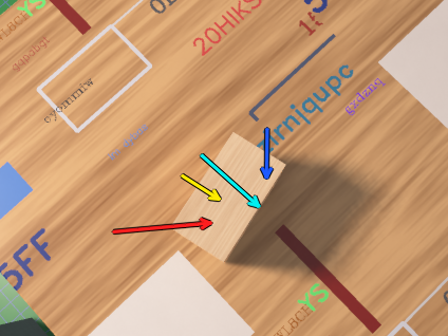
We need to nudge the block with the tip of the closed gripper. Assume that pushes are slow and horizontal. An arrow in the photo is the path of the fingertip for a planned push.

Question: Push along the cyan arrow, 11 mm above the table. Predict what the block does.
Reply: It slides, and turns clockwise by about 60° (seen from above).
